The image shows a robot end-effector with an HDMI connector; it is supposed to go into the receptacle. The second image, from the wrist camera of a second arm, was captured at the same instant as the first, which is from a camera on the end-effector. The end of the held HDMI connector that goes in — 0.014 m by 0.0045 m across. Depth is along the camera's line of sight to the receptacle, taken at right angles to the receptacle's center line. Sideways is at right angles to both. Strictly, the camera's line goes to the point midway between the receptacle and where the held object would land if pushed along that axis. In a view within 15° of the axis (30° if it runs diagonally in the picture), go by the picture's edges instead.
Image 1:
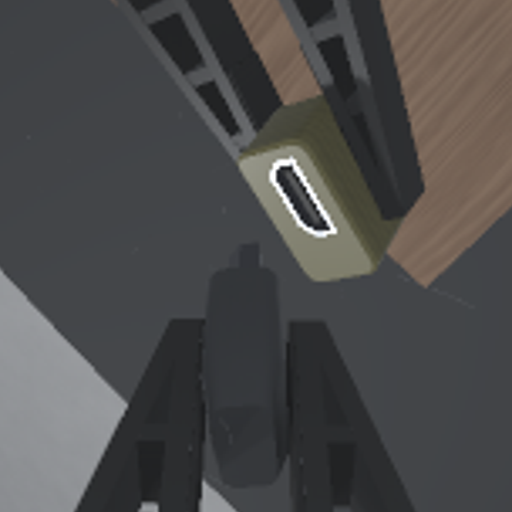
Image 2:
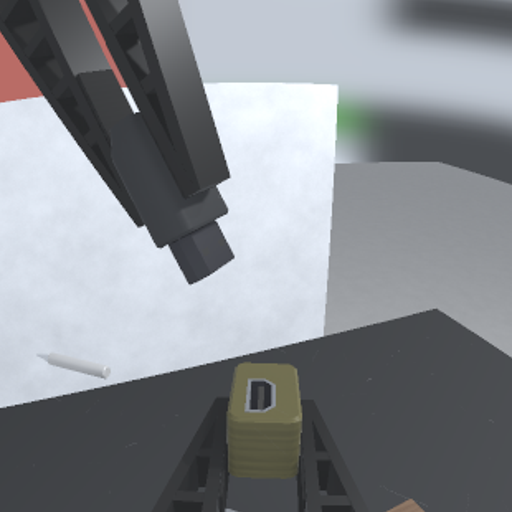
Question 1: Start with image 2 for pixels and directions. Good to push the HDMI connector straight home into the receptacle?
Not yet. Swing the HDMI connector's rear end 28° right and 6° toward the camera, pivoting on its tip. Turn it 26° counterclockwise, as seen from its rear end. Move the HDMI connector 10 mm right and 5 mm away from the camera. Then slide it straight in.

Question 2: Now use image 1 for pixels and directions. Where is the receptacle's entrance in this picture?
x=300, y=199

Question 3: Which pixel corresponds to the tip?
x=247, y=283

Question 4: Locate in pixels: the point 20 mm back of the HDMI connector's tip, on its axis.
x=246, y=369

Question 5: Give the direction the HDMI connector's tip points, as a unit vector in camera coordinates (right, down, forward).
[0.00, -0.44, 0.90]

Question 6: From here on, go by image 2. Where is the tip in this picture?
x=215, y=269

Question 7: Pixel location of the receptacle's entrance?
x=261, y=394

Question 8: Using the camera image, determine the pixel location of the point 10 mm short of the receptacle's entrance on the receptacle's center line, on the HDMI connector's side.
x=262, y=355

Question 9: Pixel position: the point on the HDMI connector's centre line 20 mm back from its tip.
x=170, y=182

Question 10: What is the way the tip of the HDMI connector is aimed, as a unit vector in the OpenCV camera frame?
[0.45, 0.87, 0.21]

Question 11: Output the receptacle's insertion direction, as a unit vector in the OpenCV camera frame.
[-0.04, 0.95, 0.31]

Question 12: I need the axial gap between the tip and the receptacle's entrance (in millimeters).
31

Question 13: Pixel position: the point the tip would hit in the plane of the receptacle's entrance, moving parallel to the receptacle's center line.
x=217, y=403

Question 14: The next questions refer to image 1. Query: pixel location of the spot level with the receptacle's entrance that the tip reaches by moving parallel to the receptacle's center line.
x=330, y=164
